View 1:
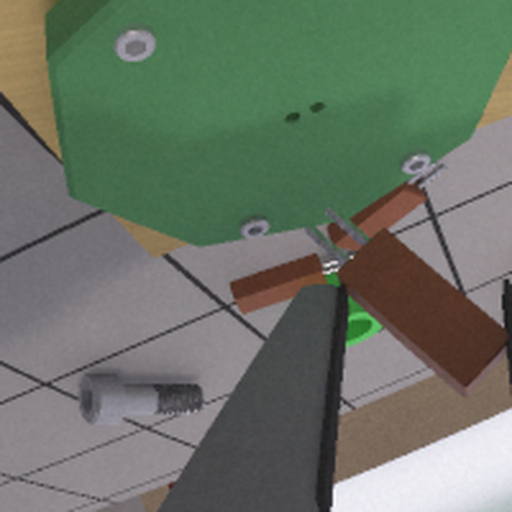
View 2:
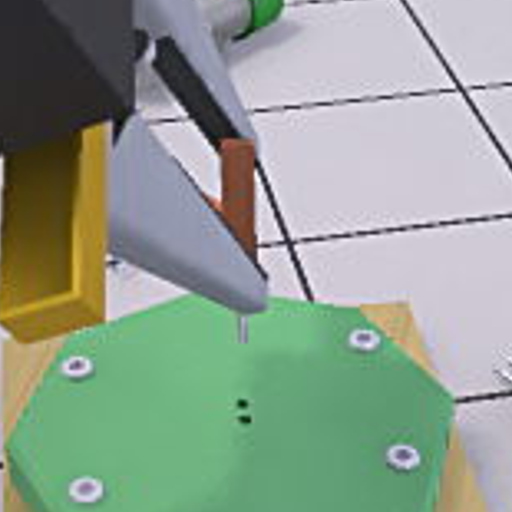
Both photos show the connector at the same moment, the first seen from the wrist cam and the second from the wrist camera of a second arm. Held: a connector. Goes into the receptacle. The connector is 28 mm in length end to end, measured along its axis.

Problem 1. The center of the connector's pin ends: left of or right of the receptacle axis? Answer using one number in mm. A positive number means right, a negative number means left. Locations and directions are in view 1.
-2.8

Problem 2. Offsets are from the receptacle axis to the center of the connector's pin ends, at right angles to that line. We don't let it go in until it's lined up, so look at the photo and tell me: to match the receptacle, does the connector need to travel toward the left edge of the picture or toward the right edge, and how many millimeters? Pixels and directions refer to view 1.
Toward the right edge, 2.8 mm

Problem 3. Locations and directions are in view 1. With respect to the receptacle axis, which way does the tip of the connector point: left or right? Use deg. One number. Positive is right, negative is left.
-25

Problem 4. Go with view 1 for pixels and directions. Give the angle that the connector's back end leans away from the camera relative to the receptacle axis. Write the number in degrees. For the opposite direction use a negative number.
1

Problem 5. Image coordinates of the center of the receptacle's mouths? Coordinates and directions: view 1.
(305, 113)

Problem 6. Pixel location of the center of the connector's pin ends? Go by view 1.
(319, 219)

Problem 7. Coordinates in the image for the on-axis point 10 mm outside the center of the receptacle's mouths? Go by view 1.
(326, 173)

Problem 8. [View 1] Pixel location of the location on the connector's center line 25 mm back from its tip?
(472, 353)

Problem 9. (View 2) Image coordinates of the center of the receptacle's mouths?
(243, 411)

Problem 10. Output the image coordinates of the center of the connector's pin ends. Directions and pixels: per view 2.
(242, 339)

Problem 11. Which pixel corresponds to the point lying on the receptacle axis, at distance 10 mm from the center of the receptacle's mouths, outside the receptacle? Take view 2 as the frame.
(242, 359)

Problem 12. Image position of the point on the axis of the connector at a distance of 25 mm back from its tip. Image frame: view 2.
(236, 159)

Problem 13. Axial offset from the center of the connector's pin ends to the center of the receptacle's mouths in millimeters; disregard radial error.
15.9 mm

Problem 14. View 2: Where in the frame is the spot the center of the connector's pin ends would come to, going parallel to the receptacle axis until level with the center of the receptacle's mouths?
(244, 423)

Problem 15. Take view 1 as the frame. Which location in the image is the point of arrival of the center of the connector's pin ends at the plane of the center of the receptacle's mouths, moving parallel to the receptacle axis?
(285, 119)

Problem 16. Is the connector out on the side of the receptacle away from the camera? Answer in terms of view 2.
No
